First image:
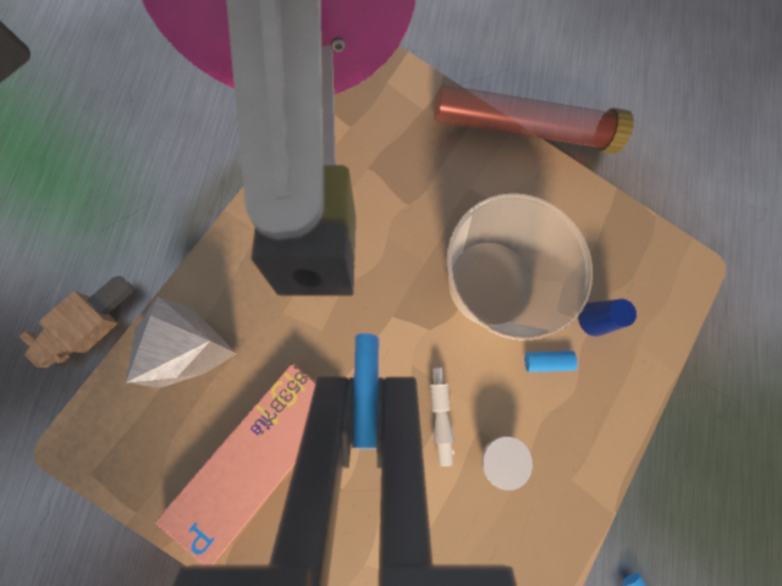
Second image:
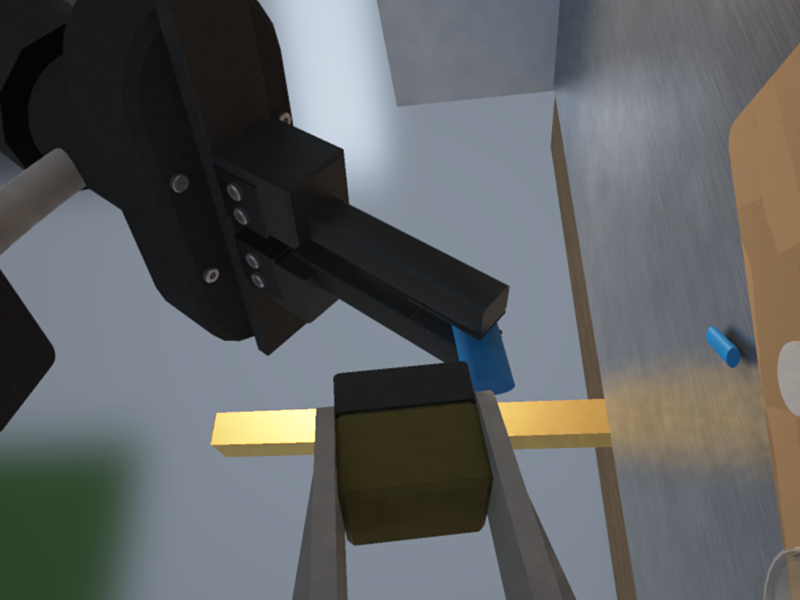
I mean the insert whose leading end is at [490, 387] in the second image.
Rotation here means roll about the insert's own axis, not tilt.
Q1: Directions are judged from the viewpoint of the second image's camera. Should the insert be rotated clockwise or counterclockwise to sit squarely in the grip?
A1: Counterclockwise
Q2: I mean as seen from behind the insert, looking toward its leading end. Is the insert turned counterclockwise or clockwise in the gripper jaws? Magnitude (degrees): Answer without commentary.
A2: Counterclockwise, 6°
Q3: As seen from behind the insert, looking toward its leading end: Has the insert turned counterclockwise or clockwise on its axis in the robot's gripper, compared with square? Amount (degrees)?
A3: Counterclockwise, 6°
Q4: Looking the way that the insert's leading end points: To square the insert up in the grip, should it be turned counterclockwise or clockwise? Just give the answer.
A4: Clockwise
